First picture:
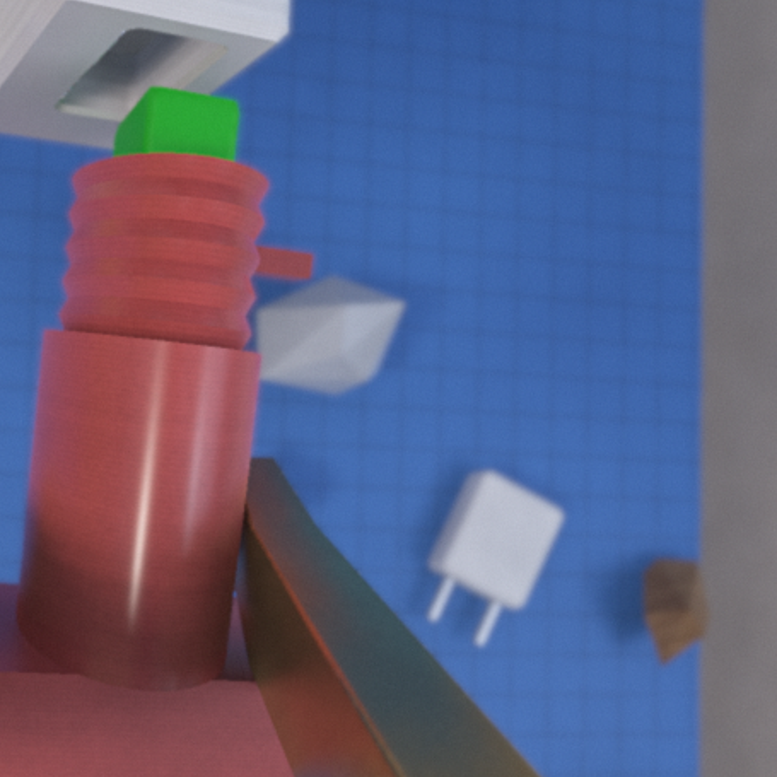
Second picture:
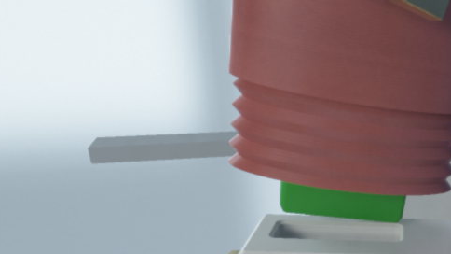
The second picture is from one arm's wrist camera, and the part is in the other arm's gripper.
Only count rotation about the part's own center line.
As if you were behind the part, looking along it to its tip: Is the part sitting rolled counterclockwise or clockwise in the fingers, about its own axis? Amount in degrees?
10° clockwise

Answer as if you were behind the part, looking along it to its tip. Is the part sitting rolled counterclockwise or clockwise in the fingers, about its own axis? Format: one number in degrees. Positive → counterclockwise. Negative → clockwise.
-10

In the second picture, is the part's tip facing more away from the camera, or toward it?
away

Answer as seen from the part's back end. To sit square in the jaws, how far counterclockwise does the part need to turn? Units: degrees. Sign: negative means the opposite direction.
10
